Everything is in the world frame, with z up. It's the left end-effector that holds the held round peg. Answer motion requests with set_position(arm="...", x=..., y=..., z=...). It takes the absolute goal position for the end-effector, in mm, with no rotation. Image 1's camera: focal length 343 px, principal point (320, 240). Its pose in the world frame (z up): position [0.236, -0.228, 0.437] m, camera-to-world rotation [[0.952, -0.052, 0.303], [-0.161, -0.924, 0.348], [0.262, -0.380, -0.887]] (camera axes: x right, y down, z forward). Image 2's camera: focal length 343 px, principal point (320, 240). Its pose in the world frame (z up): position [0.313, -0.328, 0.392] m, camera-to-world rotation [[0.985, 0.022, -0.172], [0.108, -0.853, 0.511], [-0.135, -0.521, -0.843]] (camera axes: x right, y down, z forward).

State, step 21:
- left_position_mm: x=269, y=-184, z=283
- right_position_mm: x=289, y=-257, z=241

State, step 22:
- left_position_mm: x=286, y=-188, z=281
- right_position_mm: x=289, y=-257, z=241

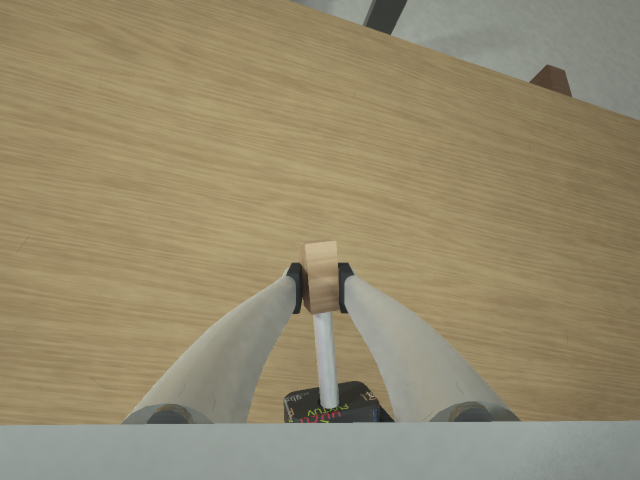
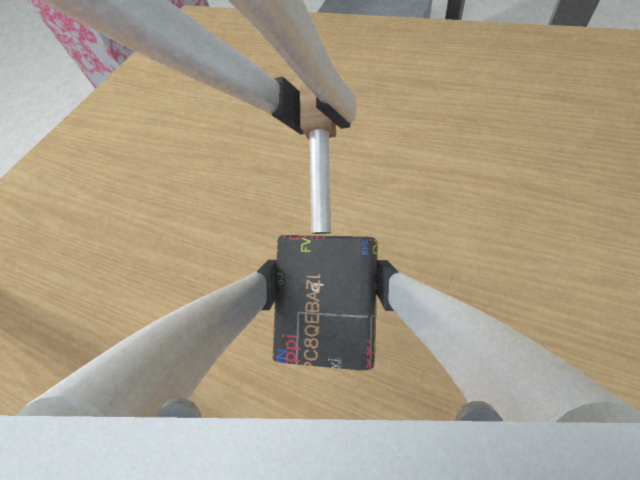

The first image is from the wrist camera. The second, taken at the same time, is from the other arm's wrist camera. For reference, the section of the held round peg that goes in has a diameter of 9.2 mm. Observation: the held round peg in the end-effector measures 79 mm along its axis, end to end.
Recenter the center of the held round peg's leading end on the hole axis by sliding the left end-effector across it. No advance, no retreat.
set_position(arm="left", x=287, y=-186, z=278)

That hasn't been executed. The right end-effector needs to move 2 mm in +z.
set_position(arm="right", x=289, y=-257, z=243)
